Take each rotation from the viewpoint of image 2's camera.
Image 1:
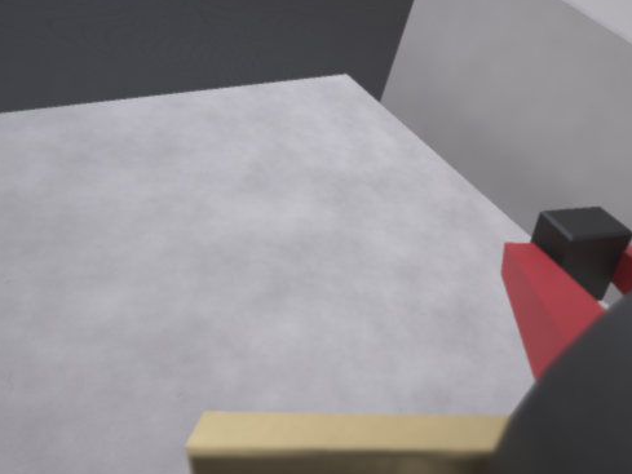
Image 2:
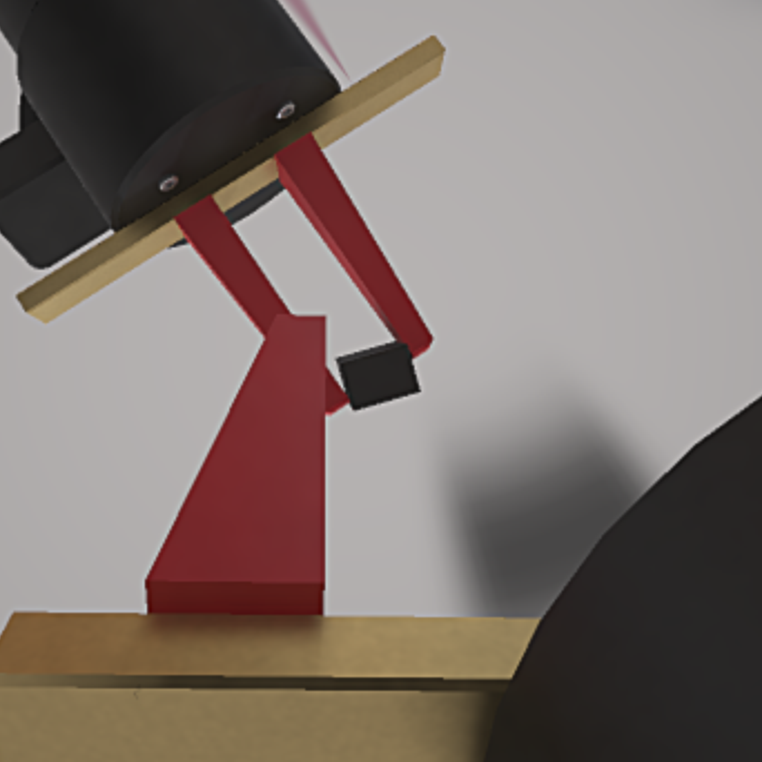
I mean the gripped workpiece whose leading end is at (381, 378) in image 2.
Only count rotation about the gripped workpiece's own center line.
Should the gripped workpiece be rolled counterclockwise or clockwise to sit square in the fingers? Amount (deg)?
Counterclockwise, 18°
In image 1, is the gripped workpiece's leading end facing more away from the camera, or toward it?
Away
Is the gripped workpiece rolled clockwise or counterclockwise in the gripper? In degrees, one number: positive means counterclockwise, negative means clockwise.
-18
